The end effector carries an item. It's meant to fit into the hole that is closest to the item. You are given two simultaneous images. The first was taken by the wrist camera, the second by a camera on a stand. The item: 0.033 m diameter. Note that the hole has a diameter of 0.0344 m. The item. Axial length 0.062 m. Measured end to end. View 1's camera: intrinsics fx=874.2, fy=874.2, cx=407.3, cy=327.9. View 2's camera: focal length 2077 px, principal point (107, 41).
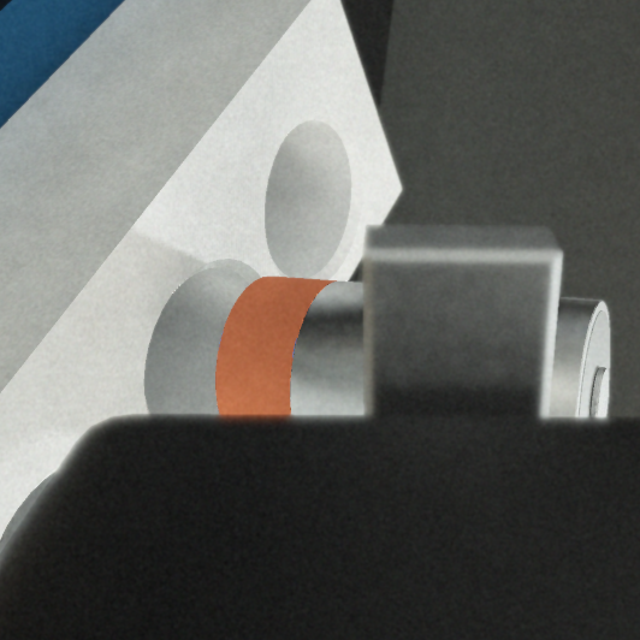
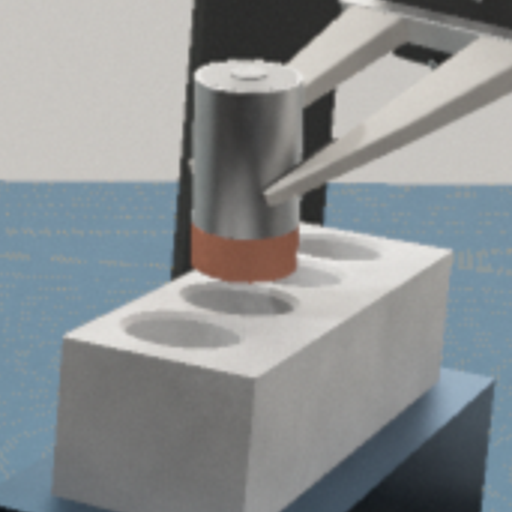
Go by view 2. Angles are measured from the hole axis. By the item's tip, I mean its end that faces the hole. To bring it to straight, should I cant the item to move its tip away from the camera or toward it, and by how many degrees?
Tip toward the camera, 7.4°
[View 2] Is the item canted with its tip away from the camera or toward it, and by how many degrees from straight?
Tip away from the camera, 7.4°
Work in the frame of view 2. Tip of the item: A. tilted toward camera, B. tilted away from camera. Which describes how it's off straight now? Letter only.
B
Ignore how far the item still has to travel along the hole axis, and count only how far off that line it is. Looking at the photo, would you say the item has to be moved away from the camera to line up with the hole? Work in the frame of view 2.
Yes
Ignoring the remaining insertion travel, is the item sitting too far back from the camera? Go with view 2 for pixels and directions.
No.
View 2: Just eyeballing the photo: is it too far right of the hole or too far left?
It's too far right.
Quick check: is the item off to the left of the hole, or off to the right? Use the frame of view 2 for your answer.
It's off to the right.
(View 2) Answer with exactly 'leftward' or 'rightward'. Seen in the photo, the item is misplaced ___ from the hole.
rightward
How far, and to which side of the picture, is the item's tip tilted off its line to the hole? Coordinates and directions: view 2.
3.3° to the right
